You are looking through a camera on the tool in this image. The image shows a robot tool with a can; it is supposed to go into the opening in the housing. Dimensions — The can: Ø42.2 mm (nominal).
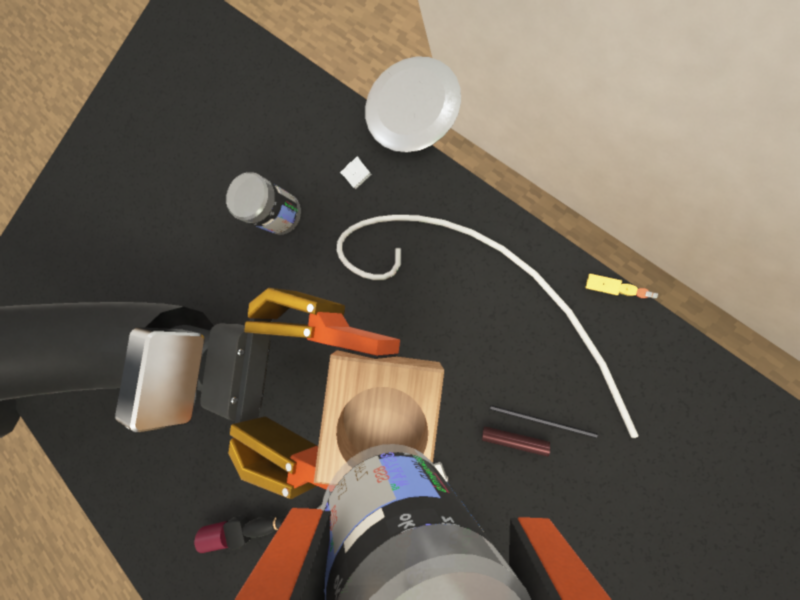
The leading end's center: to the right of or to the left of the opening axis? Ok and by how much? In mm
4 mm right
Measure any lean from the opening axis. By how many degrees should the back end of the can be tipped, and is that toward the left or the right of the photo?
14°, toward the left.
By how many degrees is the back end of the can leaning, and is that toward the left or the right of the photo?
14°, toward the right.
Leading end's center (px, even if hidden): (384, 504)
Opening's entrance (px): (382, 433)
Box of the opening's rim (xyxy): [336, 386, 428, 479]
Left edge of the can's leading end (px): (327, 505)
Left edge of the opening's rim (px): (336, 427)
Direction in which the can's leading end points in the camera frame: [-0.24, 0.00, 0.97]
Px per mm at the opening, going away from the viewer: 1.9
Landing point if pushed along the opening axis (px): (390, 433)
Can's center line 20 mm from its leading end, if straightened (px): (381, 543)
